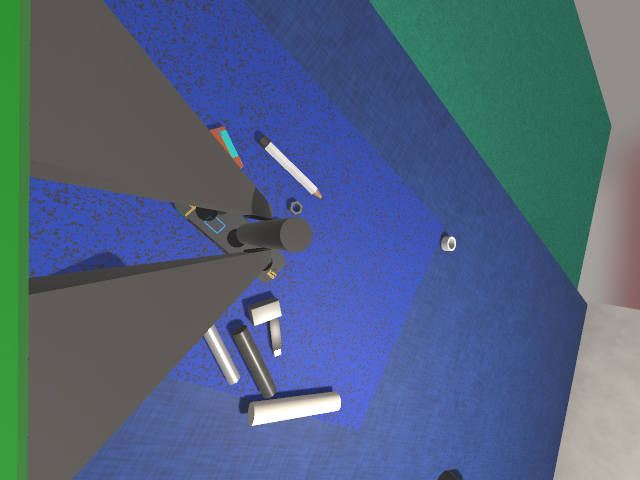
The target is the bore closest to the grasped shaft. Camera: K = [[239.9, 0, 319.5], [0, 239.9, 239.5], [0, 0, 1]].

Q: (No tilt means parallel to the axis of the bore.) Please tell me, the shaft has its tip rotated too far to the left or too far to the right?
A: Too far to the left.
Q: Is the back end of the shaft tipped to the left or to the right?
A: right
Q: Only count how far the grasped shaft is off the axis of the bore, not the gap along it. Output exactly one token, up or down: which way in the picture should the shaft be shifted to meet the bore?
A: down
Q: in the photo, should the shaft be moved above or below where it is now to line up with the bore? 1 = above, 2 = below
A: 2
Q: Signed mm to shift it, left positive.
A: 1 mm
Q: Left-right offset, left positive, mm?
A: -1 mm
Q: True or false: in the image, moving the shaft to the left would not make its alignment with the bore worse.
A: True
